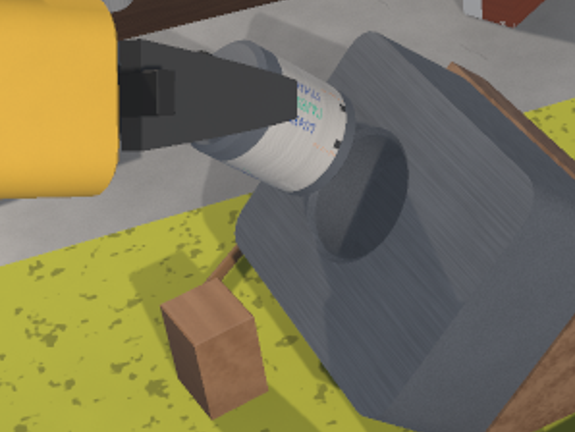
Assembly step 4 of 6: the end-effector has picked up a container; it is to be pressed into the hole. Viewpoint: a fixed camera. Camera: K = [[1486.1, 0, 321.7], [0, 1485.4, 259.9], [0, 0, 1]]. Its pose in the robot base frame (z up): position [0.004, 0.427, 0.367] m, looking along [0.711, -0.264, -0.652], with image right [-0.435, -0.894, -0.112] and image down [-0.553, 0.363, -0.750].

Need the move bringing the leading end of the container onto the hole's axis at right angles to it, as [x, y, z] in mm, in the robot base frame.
[-22.4, 2.7, -2.8]

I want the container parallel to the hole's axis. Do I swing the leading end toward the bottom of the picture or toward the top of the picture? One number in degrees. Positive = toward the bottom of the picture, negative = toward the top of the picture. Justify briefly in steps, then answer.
Leading end at (317, 144)
10 mm back along its center line: (296, 133)
If it were straight, that would be at (295, 134)
The difference has a component of 1.6 px toward the top of the picture
At about 3.03 px/mm, that's 1.6 / 3.03 = 0.5 mm
Its tail end leans asin(0.5 / 10) = 3° that way, so its leading end points toward the bottom of the picture
=> -3

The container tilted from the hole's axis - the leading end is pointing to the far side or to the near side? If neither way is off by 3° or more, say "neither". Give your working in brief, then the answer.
If it were straight, the container would be seen about 52° from end-on
It's seen about 51° from end-on
Its tail end leans 52 - 51 = 1° to the near side, so its leading end points to the far side
=> neither

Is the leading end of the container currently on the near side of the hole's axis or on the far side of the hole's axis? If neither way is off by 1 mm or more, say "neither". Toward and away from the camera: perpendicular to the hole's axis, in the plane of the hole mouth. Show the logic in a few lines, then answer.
Leading end at (317, 144), hole at (356, 194)
Gap along the axis ≈ 7.2 mm
Pushed straight in, it lands at (332, 150)
Its miss has a component of 38.9 px to the far side
Scale that way ≈ 1.92 px/mm
Offset = 38.9 / 1.92 = 20.3 mm
=> Far side

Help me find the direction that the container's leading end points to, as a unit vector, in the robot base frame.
[0.00, -0.68, -0.74]

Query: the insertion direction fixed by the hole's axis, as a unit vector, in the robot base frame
[0.00, -0.72, -0.70]

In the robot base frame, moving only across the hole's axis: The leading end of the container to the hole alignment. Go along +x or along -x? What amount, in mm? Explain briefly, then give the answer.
Move toward the bottom of the picture ≈ 10.3 mm, along [-0.29, 0.67, -0.68]
Move to the far side ≈ -20.3 mm, along [0.96, 0.21, -0.21]
x: 10.3 × -0.29 + -20.3 × 0.96 = -22.5 mm
=> -x, 22.5 mm

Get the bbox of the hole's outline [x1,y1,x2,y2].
[311, 132, 404, 257]

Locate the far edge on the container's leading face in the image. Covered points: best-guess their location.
(288, 132)

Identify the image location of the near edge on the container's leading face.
(348, 156)

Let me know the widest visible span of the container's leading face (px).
103 px

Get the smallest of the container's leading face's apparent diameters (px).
64 px

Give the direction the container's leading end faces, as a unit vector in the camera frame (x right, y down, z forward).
[0.69, 0.31, 0.66]

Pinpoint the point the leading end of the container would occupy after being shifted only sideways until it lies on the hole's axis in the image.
(340, 188)
